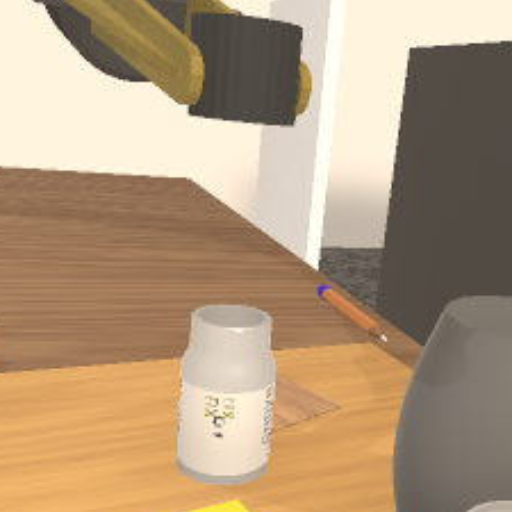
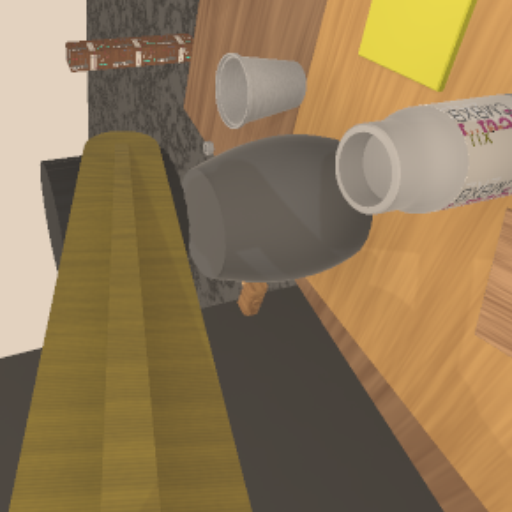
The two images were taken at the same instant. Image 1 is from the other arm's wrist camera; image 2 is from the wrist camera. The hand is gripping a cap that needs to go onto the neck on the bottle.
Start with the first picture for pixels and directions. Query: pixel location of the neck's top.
[232, 315]

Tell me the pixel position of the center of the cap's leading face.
[241, 120]

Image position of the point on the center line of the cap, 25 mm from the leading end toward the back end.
[246, 37]

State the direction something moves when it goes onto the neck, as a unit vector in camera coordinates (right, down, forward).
[-0.11, 0.94, 0.31]

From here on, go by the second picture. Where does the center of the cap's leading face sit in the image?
[164, 210]

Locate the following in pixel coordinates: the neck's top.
[363, 169]

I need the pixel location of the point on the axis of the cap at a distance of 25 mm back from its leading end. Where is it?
[71, 227]

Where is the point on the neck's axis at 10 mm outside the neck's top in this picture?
[336, 174]

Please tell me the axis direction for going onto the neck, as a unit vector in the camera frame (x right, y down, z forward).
[0.94, -0.18, 0.29]

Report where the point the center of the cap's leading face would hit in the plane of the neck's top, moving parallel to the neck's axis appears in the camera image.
[368, 173]

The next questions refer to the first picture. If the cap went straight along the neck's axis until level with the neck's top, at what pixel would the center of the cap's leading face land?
[229, 313]

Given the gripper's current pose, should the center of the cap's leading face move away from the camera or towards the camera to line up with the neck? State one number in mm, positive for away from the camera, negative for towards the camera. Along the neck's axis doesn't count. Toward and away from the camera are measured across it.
-2.0

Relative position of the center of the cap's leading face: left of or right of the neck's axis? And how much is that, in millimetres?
left, 1.0 mm
